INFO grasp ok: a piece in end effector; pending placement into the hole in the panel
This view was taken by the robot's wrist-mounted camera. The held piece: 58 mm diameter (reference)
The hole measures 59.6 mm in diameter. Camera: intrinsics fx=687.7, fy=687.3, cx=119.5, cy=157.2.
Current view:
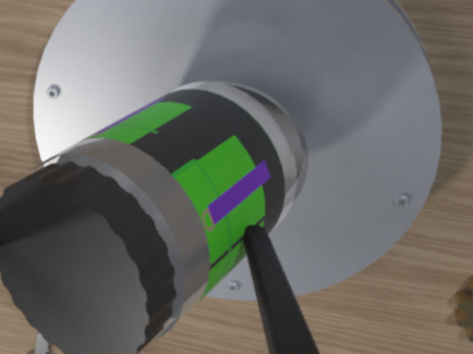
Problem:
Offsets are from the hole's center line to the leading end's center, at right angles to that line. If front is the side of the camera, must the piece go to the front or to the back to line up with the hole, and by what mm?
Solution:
To the back, 11 mm.
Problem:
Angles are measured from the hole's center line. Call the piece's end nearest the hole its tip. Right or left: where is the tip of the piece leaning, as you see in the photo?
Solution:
right
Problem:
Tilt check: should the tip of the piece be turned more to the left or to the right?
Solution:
left
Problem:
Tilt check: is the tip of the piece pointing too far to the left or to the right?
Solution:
right
